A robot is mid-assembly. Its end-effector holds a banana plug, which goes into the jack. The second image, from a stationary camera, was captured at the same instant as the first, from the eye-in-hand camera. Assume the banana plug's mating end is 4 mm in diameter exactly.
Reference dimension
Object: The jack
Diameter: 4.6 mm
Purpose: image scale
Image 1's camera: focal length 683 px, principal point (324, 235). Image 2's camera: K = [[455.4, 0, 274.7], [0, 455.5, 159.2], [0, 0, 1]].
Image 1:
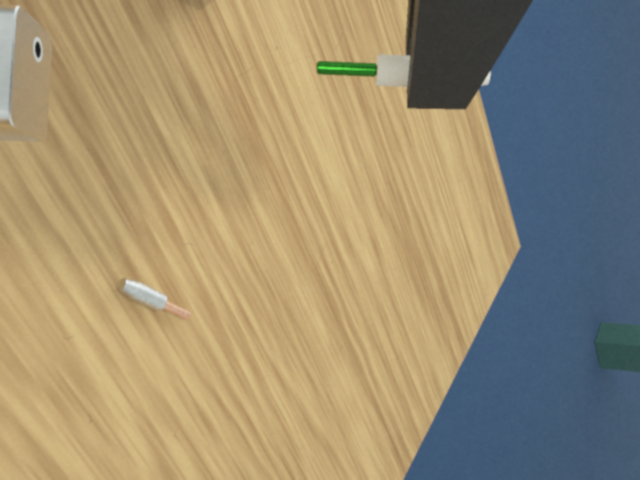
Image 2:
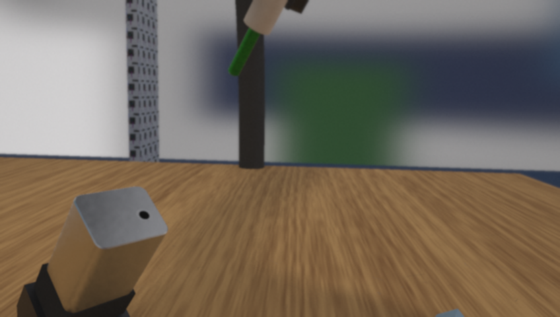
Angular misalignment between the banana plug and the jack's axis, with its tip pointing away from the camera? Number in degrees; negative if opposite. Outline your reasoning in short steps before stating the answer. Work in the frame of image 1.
If it were straight, the banana plug would be seen about 91° from end-on
It's seen about 89° from end-on
Its rear end leans 91 - 89 = 2° closer to the camera, so its tip points farther from the camera
So: +2
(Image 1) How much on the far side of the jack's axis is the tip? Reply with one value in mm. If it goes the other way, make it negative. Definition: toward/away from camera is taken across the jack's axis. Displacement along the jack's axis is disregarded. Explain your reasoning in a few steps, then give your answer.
Image 1: tip at (316, 67), jack at (37, 49)
Image 2: tip at (232, 73), jack at (144, 215)
Let g be the gap along the axis, d the offset away from image 1's camera, and s the offset downward in image 1
s ≈ 1.4 mm
In image 1 it looks 76.7 mm out along the axis: 0.94 g + 0.34 d = 76.7
In image 2 it looks 3.4 mm across the axis (right is positive): 0.91 d - 0.42 s = 3.4
Solving: g = 80.0 mm, d = 4.4 mm
So: +4.4
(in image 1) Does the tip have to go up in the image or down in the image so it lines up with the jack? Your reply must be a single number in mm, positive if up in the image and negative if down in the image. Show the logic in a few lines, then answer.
Tip at (316, 67), jack at (37, 49)
Gap along the axis ≈ 80.0 mm
Pushed straight in, it lands at (43, 54)
Its miss has a component of 5.0 px down in the image
Scale that way ≈ 3.58 px/mm
Offset = 5.0 / 3.58 = 1.4 mm
So: +1.4
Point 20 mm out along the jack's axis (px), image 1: (108, 53)
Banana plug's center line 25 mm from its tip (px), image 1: (400, 71)
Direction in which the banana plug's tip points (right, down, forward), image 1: [-1.00, -0.04, -0.01]
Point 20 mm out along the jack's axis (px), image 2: (161, 184)
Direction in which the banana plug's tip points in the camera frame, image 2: [-0.47, 0.72, 0.52]
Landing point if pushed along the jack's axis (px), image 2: (149, 223)
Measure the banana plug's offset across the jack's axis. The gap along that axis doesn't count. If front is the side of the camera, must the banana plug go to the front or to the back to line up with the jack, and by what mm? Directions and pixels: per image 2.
To the back, 3.0 mm.
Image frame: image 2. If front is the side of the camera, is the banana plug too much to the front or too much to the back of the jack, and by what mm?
Too much to the front, 3.0 mm.
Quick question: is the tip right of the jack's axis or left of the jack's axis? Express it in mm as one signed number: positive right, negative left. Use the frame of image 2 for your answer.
+3.4
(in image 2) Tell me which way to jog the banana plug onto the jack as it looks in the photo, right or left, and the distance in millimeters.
Left, 3.4 millimeters
